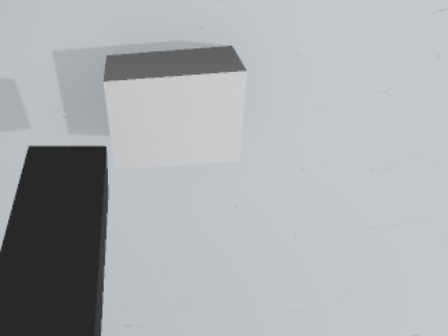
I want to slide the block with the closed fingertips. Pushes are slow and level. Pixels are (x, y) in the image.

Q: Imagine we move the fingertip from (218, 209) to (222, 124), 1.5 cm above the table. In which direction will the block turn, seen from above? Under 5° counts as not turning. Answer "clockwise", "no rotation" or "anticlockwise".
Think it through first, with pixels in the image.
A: In the image, it goes mostly up.
The center of mass is at (172, 108). Projected to the push's height, it's at (173, 113).
The push's line passes right of the center of mass.
Pushing up, right of the center of mass, turns it counterclockwise.
Answer: anticlockwise
